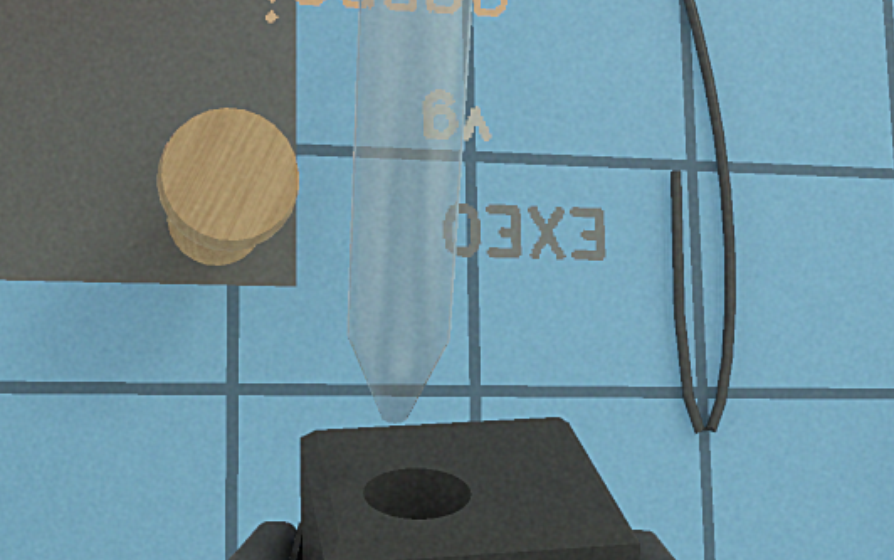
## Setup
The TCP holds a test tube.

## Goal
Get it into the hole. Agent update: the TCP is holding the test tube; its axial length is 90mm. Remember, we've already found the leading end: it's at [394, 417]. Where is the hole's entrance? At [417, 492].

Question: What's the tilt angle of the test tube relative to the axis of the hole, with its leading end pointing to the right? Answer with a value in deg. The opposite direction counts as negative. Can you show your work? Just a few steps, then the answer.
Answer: Leading end at [394, 417]
30 mm back along its center line: [411, 74]
If it were straight, that would be at [399, 69]
The difference has a component of 12.8 px to the right
At about 12.81 px/mm, that's 12.8 / 12.81 = 1.0 mm
Its back end leans asin(1.0 / 30) = 2° that way, so its leading end points to the left
=> -2
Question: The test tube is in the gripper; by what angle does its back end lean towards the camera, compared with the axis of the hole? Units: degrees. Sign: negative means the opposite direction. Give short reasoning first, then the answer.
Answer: If it were straight, the test tube would be seen about 65° from end-on
It's seen about 62° from end-on
Its back end leans 65 - 62 = 3° nearer to the camera, so its leading end points further from the camera
=> 3
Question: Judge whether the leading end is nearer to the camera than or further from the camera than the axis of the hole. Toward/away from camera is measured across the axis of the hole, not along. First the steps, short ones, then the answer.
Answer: Leading end at [394, 417], hole at [417, 492]
Gap along the axis ≈ 6.0 mm
Pushed straight in, it lands at [393, 480]
Its miss has a component of 12.2 px further from the camera
Scale that way ≈ 5.45 px/mm
Offset = 12.2 / 5.45 = 2.2 mm
=> further
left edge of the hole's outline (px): [363, 492]
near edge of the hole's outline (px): [417, 519]
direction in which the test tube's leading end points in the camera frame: [-0.05, 0.92, 0.39]
